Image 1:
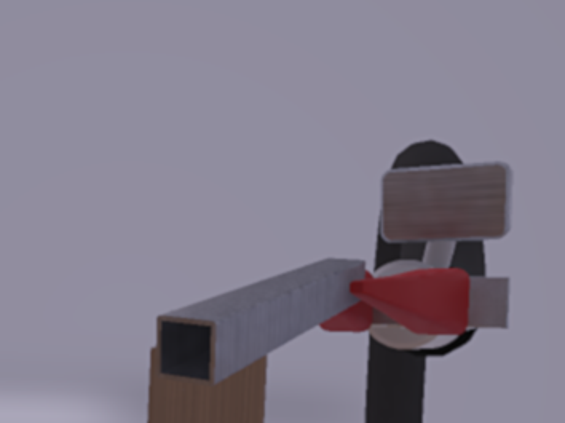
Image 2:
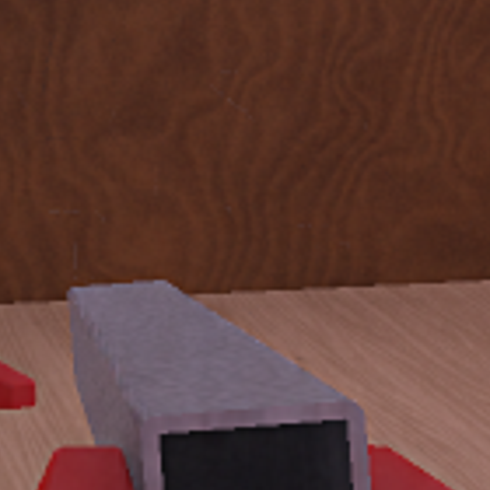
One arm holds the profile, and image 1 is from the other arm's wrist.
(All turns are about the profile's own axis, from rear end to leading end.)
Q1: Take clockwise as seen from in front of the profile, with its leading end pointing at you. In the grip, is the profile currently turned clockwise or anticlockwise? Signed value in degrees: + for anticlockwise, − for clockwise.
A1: -4
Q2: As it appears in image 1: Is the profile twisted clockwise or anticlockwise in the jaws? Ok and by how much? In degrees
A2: clockwise, 4 degrees
